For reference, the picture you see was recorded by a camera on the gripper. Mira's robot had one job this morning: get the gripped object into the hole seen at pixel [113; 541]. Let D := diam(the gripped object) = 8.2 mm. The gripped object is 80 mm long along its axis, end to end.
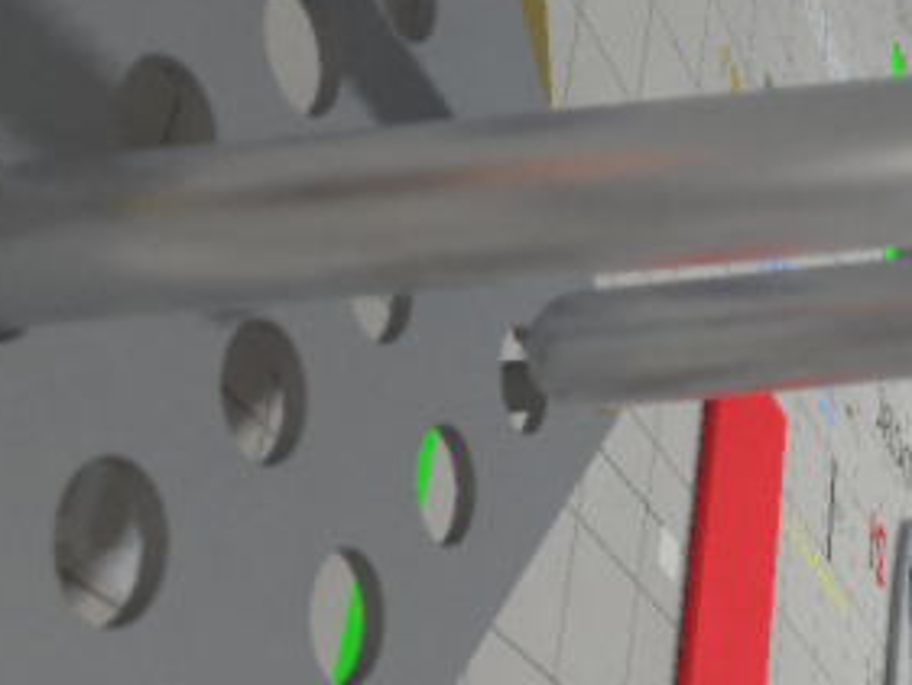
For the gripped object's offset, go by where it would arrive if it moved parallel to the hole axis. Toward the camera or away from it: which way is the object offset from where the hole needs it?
Away
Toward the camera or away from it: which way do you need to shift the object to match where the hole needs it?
Toward
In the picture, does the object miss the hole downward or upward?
It misses upward in the picture.
